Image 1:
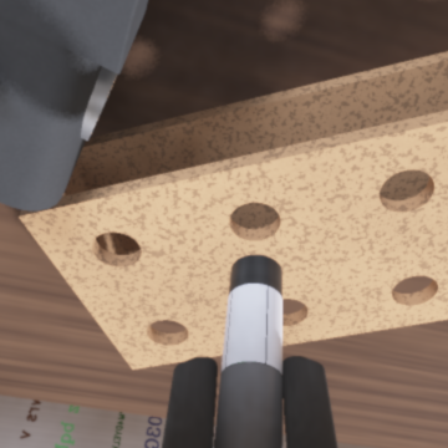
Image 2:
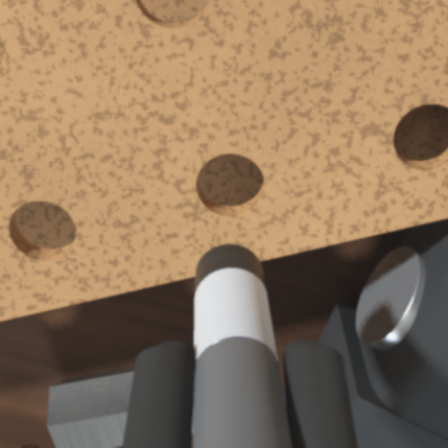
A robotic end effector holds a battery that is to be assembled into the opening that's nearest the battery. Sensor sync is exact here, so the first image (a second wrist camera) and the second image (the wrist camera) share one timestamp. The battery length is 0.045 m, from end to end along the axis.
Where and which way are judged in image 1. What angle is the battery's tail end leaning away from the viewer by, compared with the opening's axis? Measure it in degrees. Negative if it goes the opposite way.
1

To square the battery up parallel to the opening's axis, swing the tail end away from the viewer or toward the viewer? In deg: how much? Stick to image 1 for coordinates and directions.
toward, 1°

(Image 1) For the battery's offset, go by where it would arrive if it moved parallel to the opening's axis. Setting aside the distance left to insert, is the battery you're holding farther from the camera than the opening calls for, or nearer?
Nearer

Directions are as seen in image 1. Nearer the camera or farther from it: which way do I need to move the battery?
Farther from it.

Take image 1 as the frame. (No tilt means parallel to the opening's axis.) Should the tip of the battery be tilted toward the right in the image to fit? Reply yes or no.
no

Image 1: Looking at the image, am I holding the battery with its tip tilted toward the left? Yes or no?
No
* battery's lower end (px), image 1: (256,270)
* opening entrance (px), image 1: (254,222)
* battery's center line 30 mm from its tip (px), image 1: (249,412)
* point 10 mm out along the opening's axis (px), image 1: (255,251)
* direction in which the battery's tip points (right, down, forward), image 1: [0.05, -0.67, 0.74]
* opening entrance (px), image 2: (230,185)
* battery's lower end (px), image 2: (229,272)
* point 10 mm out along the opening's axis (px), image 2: (229,210)
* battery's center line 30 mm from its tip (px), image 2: (239,406)
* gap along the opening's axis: 20.7 mm
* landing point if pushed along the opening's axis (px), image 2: (230,212)
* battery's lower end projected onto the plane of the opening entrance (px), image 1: (255,205)

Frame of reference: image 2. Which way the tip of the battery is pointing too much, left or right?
It points too much to the left.
